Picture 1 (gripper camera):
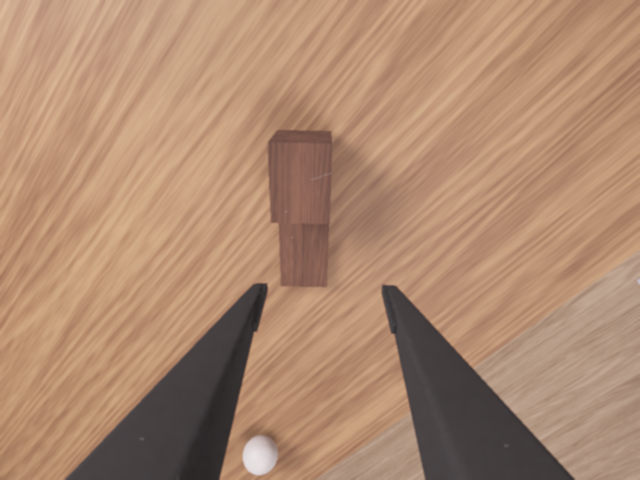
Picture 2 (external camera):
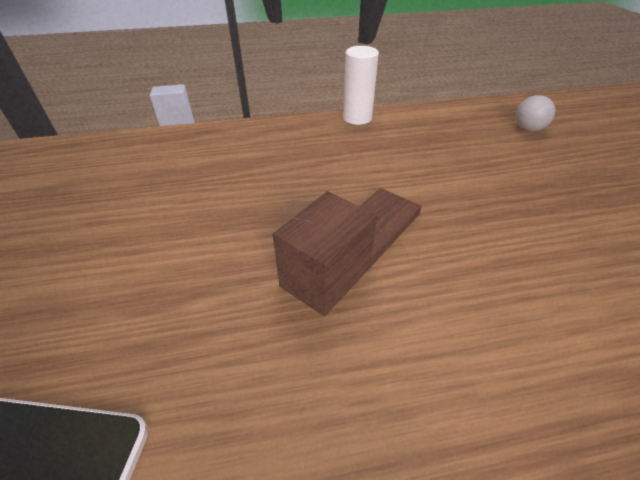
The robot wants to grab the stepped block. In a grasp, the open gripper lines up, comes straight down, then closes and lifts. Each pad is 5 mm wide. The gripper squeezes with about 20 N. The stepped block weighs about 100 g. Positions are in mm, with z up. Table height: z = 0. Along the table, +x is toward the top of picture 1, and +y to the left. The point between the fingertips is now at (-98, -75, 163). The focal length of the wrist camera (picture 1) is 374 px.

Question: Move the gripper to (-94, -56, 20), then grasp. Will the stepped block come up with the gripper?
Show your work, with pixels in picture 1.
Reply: Open fingertips: (269, 186) and (333, 186)
Their height above the table: 20 mm
Way in: clear.
The fingers overlap it by 35 mm from their tips.
Width at the pads: 43 mm
Once gripped, the pads press on it head-on.
Weight: about 100 g
Center of mass: (302, 191), 3 mm horizontally from the middle of where it's gripped
The pads can hold that.
Answer: Yes.

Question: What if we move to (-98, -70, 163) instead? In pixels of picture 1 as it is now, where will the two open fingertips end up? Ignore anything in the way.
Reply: (256, 286) and (369, 288)

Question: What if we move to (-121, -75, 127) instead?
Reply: (279, 287) and (370, 289)
